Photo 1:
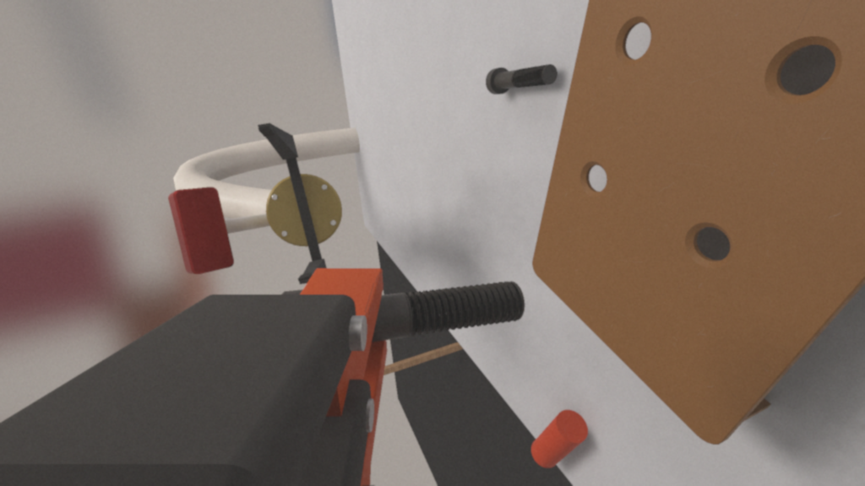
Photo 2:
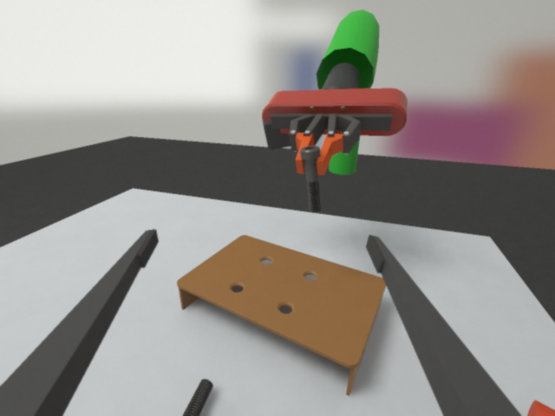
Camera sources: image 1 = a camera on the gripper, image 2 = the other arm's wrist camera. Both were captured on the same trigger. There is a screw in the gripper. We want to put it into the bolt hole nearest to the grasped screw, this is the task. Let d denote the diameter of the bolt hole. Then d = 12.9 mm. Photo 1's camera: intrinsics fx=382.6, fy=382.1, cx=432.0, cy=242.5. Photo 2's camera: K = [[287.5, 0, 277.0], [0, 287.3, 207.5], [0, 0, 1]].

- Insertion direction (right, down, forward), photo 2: [-0.01, 0.91, 0.41]
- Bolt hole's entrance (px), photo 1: (707, 245)
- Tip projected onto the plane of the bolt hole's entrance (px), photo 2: (310, 276)

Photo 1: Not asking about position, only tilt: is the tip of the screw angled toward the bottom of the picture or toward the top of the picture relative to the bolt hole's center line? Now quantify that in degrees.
Down, 8°

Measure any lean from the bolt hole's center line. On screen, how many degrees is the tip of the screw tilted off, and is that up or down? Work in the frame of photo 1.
8°, down
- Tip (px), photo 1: (514, 300)
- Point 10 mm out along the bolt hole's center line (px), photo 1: (688, 251)
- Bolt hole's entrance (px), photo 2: (310, 275)

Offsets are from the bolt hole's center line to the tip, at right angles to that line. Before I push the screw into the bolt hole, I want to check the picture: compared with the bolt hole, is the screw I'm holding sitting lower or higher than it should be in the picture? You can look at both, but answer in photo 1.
higher

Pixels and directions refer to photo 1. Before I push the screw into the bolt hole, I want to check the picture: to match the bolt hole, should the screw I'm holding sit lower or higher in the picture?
lower
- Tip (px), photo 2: (315, 210)
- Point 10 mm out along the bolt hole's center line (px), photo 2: (311, 268)
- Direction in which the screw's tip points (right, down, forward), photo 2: [0.13, 0.90, 0.42]
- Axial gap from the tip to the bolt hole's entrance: 81 mm
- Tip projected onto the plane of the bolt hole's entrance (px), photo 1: (702, 243)

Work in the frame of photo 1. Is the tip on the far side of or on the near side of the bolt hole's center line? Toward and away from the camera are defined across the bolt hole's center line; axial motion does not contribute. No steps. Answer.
Far side

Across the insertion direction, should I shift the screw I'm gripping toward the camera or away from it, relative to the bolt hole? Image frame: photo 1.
I should shift it toward the camera.

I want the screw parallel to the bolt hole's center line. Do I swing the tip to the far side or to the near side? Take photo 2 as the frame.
Near side
